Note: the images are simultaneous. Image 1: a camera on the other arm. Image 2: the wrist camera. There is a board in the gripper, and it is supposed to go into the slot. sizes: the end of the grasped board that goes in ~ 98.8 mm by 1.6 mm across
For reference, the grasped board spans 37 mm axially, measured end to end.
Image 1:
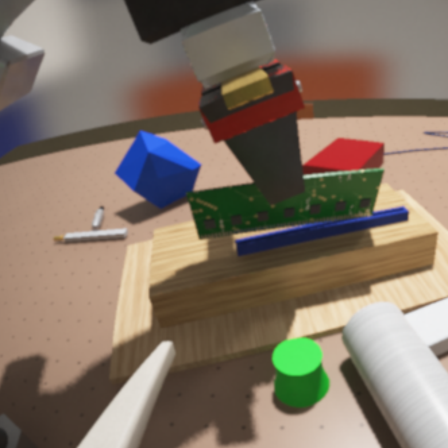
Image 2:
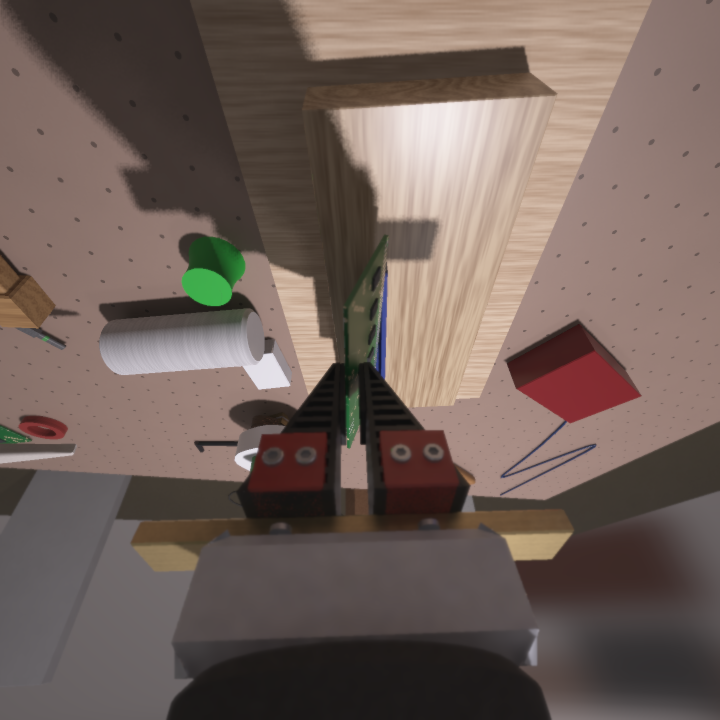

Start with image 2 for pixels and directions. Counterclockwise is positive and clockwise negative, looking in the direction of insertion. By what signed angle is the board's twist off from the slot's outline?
-4°

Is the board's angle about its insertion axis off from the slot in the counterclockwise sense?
No.

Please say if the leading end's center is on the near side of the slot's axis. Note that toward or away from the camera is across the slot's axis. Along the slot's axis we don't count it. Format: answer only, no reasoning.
Yes

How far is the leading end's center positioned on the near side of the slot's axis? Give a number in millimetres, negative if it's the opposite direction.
22.1

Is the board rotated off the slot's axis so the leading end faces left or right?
Right

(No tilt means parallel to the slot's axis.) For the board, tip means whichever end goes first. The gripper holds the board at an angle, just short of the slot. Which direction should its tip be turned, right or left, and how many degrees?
Left, 22 degrees

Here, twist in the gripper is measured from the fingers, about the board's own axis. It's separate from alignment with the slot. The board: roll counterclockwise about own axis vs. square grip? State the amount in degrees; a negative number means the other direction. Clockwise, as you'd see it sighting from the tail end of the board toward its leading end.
-1
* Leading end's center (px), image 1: (287, 226)
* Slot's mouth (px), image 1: (325, 223)
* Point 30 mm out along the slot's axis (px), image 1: (323, 175)
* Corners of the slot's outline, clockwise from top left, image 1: (242, 239), (399, 208), (401, 210), (242, 242)
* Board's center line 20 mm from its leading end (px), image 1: (287, 202)
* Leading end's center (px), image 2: (377, 333)
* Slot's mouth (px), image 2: (378, 357)
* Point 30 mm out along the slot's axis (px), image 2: (382, 408)
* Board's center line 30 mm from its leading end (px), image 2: (353, 385)
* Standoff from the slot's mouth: 3.8 mm
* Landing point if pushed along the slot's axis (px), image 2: (377, 327)
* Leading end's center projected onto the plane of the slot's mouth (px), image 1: (288, 232)

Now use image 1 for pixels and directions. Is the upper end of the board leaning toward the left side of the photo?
No
